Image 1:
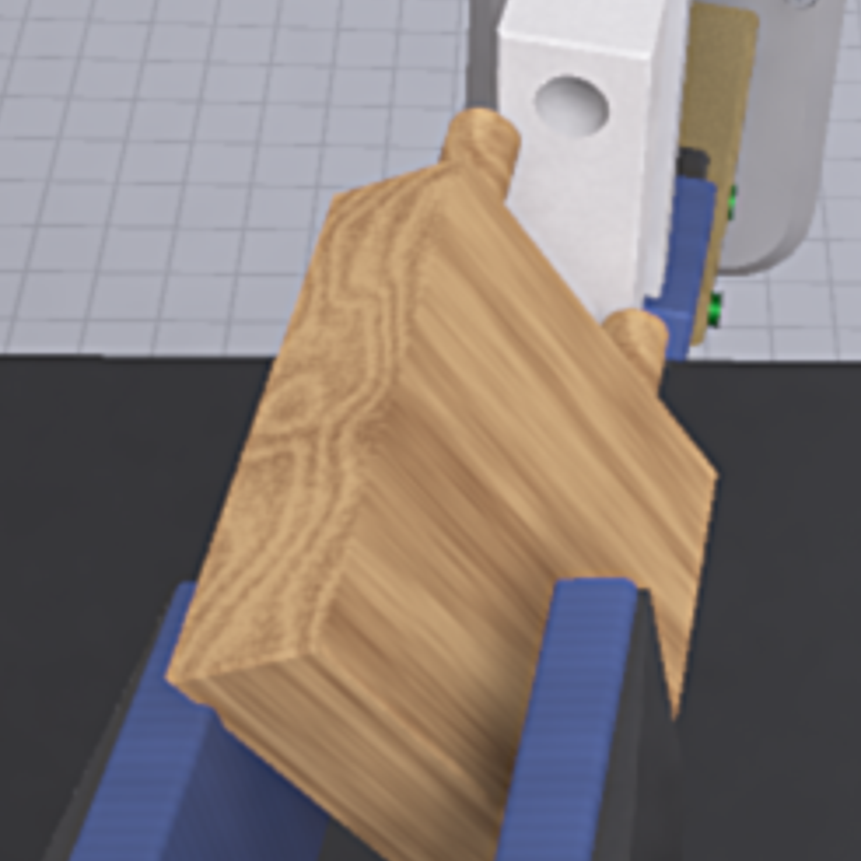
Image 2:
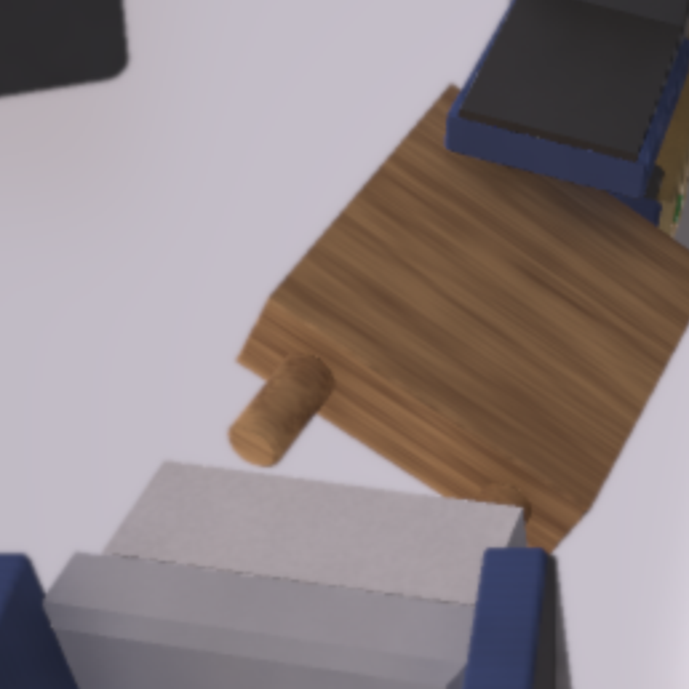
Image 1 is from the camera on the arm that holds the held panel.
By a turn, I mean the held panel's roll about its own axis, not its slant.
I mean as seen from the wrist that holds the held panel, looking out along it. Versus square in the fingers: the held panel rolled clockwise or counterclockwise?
Counterclockwise
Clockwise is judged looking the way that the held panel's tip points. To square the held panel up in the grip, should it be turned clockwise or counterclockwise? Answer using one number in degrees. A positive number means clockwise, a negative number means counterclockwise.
21
